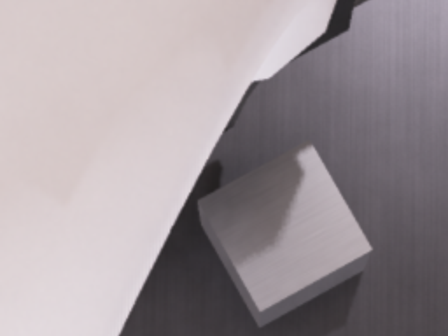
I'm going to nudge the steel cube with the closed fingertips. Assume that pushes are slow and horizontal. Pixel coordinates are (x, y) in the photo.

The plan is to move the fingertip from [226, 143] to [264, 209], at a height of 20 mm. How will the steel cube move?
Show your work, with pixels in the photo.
In the photo, it goes mostly down.
The center of mass is at [283, 236].
The push's line passes through the center of mass.
Pushing down, through the center of mass, slides it with almost no turn.
Answer: It slides along with almost no turn.
